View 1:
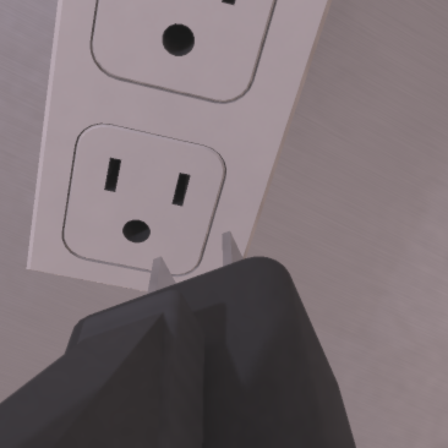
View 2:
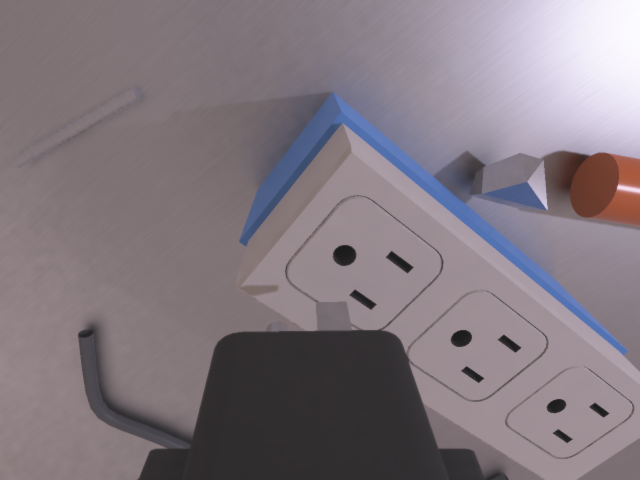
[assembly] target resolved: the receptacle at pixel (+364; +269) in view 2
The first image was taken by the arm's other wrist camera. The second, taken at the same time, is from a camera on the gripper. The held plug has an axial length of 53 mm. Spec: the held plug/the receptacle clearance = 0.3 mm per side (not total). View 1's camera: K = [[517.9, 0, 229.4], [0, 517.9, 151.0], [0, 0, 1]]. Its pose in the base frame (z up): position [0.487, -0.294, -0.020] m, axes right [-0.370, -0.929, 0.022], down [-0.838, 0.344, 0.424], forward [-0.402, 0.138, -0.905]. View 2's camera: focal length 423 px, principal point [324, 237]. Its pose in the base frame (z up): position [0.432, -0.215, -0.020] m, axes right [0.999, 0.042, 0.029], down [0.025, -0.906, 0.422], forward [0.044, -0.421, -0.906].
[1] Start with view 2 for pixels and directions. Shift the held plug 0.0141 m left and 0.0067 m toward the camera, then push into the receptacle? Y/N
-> No. That move goes the wrong way. Twist the held plug 36.7° clockwise, as seen from its back end. Shift the held plug 0.0141 m right and 0.0067 m toward the camera. Then push it straight in.
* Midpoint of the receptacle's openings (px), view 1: [142, 205]
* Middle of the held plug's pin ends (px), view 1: [210, 280]
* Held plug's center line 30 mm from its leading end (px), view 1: [210, 430]
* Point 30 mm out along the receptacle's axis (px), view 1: [112, 321]
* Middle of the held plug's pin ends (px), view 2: [305, 328]
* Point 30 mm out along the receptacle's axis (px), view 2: [385, 359]
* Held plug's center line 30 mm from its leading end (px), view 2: [310, 457]
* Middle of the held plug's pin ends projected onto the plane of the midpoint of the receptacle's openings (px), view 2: [306, 300]
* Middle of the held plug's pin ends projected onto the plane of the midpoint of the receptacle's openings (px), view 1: [211, 244]
